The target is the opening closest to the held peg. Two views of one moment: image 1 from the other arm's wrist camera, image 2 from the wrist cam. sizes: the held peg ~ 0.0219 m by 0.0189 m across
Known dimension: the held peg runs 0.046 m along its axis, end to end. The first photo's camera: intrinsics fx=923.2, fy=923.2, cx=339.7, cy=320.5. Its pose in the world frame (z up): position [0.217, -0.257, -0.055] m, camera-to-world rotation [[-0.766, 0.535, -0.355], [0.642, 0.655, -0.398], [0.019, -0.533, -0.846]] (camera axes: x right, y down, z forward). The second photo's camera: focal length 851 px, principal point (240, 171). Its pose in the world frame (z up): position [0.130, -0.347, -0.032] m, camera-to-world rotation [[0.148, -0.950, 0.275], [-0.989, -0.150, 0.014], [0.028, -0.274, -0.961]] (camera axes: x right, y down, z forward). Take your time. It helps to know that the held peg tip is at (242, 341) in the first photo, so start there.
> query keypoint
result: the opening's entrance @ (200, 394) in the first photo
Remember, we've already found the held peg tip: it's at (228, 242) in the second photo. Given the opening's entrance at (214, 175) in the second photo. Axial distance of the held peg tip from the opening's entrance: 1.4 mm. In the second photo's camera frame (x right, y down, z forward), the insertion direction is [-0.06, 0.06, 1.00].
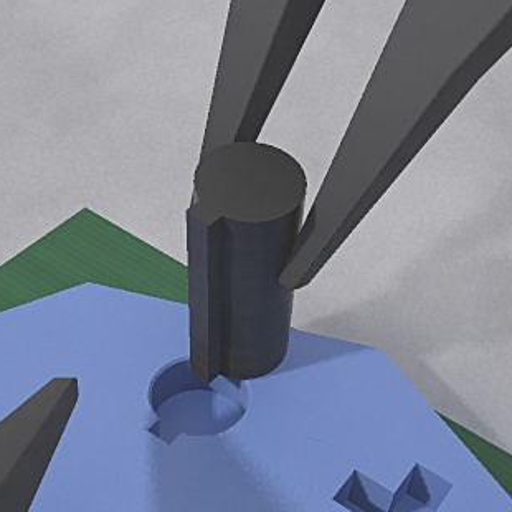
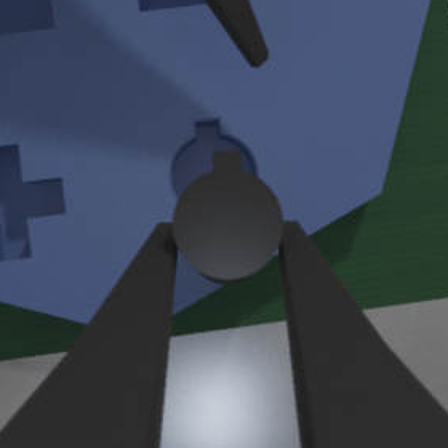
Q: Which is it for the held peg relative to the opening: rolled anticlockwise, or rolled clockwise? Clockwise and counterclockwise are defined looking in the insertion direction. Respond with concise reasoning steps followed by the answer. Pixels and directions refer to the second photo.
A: Across its leading end, its midline runs from (186, 243) to (270, 242)
Matched to the opening, that would run from (186, 248) to (269, 237)
So it's rolled about 7° clockwise
Answer: clockwise
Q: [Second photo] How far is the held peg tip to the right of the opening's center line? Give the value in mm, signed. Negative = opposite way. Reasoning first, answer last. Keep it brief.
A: Leading end at (228, 242), opening at (214, 175)
Gap along the axis ≈ 1.4 mm
Pushed straight in, it lands at (227, 242)
Its miss has a component of 13.9 px to the right
Scale that way ≈ 4.43 px/mm
Offset = 13.9 / 4.43 = 3.1 mm
Answer: +3.1
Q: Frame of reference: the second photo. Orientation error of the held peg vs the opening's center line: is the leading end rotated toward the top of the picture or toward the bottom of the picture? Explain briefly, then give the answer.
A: Leading end at (228, 242)
30 mm back along its center line: (228, 231)
If it were straight, that would be at (235, 246)
The difference has a component of 14.7 px toward the top of the picture
At about 5.32 px/mm, that's 14.7 / 5.32 = 2.8 mm
Its tail end leans asin(2.8 / 30) = 5° that way, so its leading end points toward the bottom of the picture
Answer: down
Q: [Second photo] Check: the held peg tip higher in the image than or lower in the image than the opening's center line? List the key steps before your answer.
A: Leading end at (228, 242), opening at (214, 175)
Gap along the axis ≈ 1.4 mm
Pushed straight in, it lands at (227, 242)
Its miss has a component of 66.5 px toward the bottom of the picture
Scale that way ≈ 4.43 px/mm
Offset = 66.5 / 4.43 = 15.0 mm
Answer: lower
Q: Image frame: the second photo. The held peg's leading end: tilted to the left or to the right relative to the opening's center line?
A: right
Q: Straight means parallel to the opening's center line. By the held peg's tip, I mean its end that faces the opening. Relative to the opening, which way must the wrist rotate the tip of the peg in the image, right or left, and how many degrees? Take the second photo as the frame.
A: Left, 3 degrees
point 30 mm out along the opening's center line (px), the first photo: (205, 287)
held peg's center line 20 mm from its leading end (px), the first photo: (245, 280)
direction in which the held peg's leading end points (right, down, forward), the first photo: [-0.11, 0.60, 0.79]
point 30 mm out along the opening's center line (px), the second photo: (218, 167)
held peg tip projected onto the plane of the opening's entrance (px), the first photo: (242, 345)
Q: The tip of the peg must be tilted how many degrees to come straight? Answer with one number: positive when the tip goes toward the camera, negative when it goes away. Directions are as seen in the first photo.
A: +6°
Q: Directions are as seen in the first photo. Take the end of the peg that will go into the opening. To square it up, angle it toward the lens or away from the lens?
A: Toward the lens
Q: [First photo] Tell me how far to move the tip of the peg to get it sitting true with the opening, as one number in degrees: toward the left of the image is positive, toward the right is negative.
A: 2°
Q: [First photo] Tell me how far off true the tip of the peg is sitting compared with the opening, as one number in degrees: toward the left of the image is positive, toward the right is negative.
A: -2°
